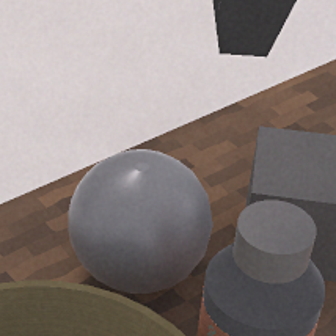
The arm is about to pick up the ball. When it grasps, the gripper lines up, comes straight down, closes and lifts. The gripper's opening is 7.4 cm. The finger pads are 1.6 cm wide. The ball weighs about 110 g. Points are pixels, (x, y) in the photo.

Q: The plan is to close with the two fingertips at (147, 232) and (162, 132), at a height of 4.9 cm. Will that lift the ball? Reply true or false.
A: false
